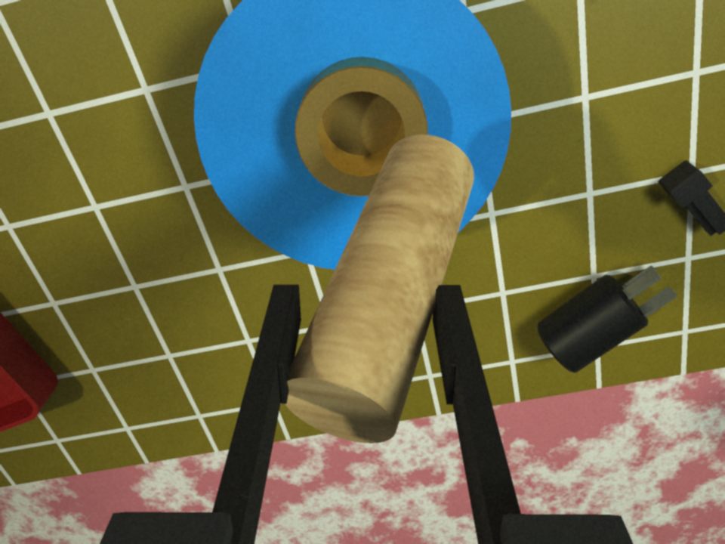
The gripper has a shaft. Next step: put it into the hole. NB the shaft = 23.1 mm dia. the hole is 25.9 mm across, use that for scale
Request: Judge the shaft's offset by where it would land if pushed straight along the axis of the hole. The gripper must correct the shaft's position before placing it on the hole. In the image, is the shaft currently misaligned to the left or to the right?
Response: To the right
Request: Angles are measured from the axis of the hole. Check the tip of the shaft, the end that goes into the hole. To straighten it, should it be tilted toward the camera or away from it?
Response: Away from it
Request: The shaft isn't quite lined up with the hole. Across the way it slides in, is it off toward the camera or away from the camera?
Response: away
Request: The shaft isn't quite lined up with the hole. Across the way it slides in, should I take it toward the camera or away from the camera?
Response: toward
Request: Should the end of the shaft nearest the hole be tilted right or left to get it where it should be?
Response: left
